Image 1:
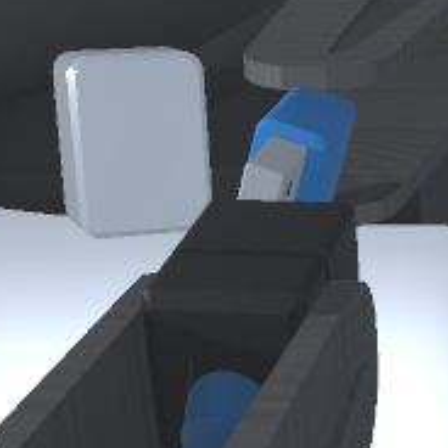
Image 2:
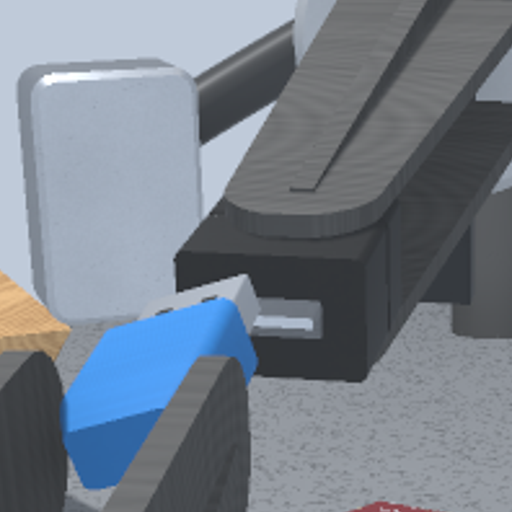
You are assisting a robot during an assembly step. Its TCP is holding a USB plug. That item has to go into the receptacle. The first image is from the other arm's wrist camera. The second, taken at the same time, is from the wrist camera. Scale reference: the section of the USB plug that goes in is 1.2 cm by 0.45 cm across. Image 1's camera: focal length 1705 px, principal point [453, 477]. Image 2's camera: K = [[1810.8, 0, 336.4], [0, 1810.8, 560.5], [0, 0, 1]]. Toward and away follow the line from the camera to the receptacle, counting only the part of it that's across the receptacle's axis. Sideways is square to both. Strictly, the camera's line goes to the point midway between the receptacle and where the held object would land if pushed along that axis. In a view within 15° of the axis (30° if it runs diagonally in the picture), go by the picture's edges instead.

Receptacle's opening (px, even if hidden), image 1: [288, 304]
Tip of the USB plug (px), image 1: [252, 218]
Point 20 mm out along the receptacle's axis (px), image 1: [328, 233]
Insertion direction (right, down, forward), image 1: [-0.15, 0.50, -0.85]
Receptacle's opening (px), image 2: [271, 317]
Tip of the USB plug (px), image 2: [204, 305]
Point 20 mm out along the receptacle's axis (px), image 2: [227, 387]
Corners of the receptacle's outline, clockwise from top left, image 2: [219, 295], [321, 301], [322, 339], [222, 333]
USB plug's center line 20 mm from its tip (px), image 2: [164, 380]
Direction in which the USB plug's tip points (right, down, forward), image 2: [0.14, -0.50, 0.86]
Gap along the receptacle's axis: 15.0 mm
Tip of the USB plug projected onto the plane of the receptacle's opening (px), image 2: [239, 257]
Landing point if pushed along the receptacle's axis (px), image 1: [217, 271]
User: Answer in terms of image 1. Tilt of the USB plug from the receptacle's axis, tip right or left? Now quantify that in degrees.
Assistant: 2° left
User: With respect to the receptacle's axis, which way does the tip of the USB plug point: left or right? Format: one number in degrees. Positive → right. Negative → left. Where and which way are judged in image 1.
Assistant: -2
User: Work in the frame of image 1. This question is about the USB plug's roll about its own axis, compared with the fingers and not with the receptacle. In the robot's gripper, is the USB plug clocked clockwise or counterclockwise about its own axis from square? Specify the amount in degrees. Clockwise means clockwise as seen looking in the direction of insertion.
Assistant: 17° counterclockwise
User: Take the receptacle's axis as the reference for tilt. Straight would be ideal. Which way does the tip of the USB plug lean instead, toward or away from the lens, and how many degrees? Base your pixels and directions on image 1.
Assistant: Toward the lens, 3°
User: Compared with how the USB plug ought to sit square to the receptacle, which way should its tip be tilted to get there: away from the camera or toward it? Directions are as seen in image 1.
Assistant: Away from the camera
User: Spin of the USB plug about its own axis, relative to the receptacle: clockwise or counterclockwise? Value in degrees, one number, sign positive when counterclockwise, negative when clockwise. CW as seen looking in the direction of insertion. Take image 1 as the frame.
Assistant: +17
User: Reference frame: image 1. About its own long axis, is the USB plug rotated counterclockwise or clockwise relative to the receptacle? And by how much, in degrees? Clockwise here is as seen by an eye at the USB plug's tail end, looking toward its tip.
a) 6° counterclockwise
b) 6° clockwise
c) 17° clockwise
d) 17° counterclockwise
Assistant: d
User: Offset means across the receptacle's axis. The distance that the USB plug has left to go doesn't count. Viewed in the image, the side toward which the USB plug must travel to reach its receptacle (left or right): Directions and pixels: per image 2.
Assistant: Right
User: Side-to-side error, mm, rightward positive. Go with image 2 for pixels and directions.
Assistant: -3.7 mm
